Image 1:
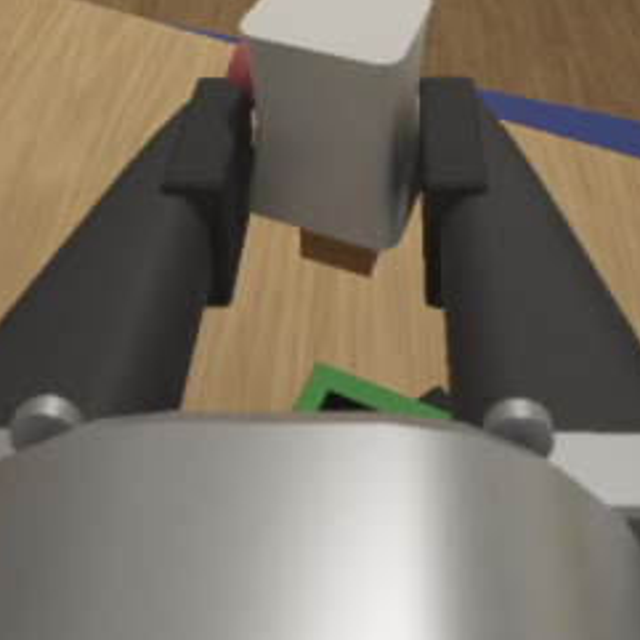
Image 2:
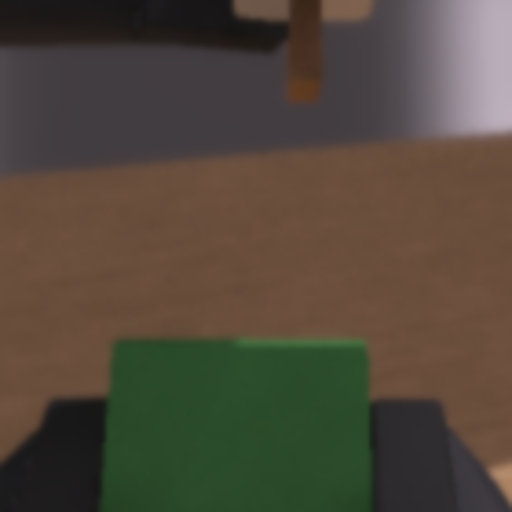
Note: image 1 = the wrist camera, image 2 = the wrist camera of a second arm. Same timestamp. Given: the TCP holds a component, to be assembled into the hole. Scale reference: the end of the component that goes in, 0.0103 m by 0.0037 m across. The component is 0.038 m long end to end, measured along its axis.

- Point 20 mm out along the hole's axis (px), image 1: (354, 307)
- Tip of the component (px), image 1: (339, 257)
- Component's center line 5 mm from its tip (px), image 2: (304, 49)
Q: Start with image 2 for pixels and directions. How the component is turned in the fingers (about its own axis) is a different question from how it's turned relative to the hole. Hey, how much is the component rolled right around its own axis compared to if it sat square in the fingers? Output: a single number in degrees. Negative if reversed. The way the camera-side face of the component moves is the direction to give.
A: -18
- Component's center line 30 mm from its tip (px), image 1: (338, 66)
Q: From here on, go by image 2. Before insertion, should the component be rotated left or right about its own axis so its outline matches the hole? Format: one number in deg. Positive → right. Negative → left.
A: -4
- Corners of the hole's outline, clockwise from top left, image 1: (328, 388), (401, 419), (388, 453), (312, 420)
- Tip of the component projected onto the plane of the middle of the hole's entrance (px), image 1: (344, 414)
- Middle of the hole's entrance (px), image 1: (357, 420)
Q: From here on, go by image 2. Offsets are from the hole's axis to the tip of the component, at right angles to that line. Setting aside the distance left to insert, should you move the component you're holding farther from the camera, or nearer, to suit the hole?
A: Nearer
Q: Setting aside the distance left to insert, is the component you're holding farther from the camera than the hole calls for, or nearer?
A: Farther
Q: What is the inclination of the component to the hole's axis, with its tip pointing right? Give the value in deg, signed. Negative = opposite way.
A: 0
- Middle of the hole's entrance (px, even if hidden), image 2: (303, 350)
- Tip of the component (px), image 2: (304, 91)
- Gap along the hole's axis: 27.7 mm
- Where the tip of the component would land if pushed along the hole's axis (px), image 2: (304, 351)
